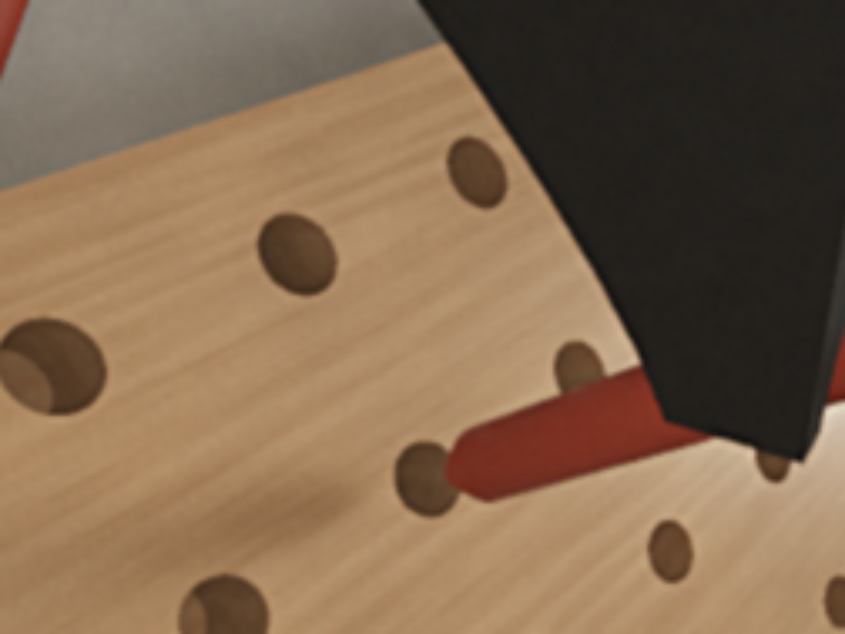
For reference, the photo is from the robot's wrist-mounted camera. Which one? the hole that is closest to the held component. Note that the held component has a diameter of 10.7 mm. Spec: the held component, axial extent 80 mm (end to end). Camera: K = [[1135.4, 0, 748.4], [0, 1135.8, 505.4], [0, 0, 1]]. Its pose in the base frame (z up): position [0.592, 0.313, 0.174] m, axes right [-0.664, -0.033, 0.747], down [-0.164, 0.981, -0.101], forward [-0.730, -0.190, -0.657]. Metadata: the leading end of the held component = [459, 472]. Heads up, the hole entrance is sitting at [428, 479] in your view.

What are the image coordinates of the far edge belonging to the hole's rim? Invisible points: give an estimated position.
[460, 472]
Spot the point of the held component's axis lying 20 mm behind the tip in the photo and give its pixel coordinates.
[544, 444]
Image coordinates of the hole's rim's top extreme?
[419, 440]
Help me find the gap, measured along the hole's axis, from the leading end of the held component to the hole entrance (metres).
0.0077
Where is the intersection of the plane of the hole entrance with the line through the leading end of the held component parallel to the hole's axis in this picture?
[428, 478]
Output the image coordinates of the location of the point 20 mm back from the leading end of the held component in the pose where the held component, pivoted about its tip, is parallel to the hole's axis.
[550, 453]
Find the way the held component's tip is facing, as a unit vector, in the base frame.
[-0.05, 0.05, -1.00]
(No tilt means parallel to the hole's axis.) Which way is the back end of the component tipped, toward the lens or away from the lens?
Toward the lens
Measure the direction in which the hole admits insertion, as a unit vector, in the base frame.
[0.00, 0.00, -1.00]
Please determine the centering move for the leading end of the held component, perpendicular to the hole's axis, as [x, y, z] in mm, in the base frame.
[0.0, 0.1, 0.0]
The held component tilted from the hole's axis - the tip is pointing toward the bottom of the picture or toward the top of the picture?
down
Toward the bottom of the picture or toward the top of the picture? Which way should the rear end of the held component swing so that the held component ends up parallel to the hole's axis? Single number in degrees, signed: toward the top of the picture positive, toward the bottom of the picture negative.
-4
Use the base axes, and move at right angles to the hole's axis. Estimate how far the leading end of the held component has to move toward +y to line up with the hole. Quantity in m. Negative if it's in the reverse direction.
0.0001
